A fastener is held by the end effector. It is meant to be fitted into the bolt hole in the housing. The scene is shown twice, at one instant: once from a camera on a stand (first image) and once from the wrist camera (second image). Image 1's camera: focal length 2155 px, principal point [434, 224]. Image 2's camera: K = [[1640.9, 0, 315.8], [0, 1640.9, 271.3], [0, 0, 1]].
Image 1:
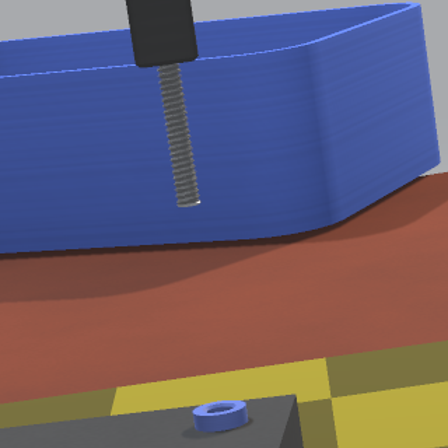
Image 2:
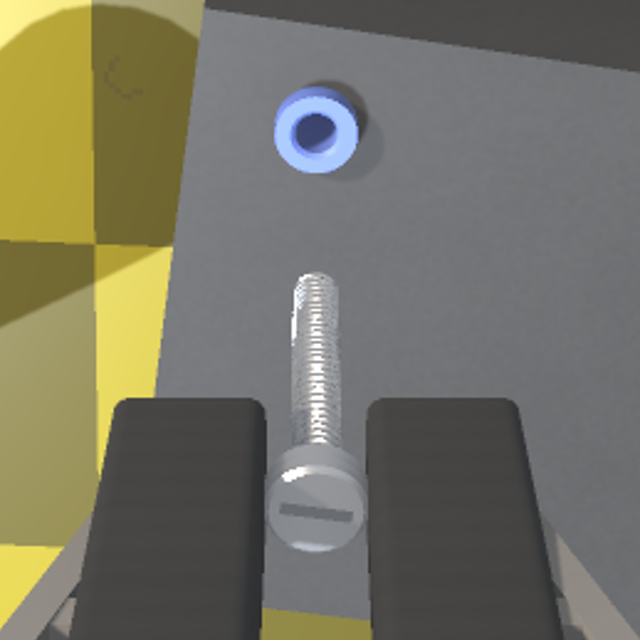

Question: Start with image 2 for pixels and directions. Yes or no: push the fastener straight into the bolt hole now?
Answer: Yes. It's lined up and straight, so slide it straight in.
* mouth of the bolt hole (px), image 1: [219, 407]
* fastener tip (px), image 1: [189, 205]
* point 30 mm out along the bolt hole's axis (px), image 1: [184, 171]
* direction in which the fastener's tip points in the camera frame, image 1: [0.12, 0.98, 0.18]
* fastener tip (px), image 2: [316, 290]
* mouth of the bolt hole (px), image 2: [316, 135]
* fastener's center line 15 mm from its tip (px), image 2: [316, 414]
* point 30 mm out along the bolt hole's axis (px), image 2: [316, 322]
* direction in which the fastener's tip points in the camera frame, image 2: [0.00, -0.47, 0.88]
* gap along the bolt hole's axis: 25.8 mm
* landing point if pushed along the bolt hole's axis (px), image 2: [316, 135]
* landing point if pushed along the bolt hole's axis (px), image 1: [219, 407]
